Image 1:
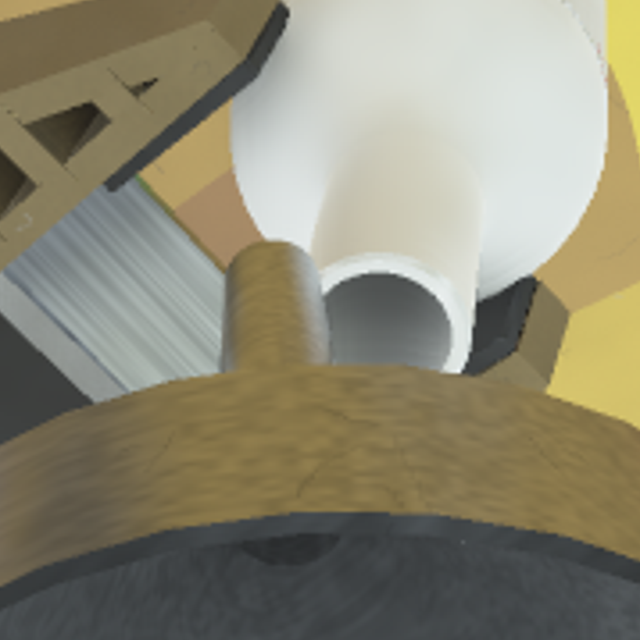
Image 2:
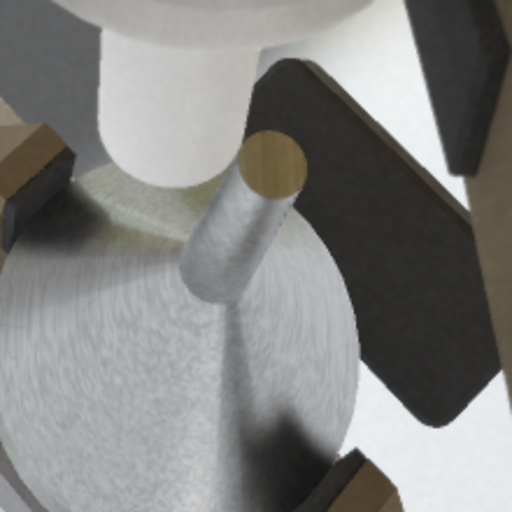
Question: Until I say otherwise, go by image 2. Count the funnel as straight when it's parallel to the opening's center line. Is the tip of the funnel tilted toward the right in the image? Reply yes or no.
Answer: yes

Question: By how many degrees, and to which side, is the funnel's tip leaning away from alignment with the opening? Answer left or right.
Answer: 6.2 degrees, right

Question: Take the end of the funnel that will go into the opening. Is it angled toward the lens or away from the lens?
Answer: Toward the lens

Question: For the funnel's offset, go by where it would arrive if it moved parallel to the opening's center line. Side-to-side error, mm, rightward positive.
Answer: 9.4 mm

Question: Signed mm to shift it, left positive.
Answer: 9.4 mm

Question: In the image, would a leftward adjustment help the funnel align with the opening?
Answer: Yes
